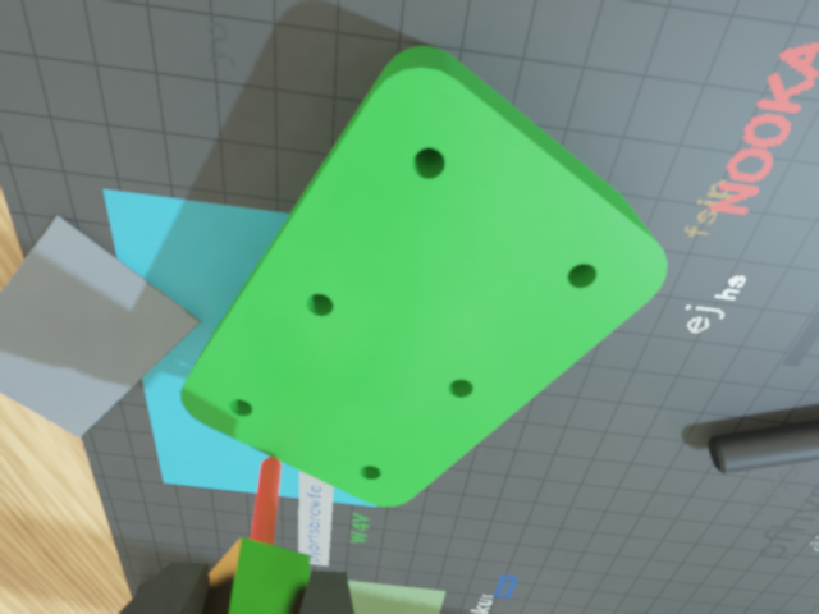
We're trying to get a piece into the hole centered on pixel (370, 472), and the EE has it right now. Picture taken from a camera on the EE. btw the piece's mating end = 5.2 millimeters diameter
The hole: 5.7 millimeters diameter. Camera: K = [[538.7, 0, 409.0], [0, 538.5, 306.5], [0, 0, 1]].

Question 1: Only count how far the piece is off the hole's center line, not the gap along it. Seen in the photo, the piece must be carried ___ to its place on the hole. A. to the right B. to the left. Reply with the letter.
A
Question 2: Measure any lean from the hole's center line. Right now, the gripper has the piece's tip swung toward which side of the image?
Left
